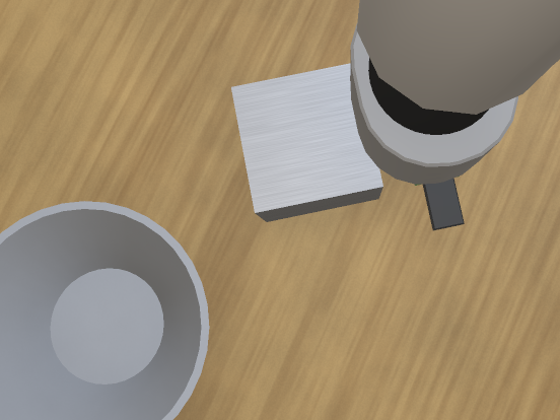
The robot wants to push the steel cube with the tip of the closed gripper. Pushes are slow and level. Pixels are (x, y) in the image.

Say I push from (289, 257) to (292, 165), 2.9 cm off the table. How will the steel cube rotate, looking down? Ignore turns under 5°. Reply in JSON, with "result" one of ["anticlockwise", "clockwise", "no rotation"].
{"result": "clockwise"}
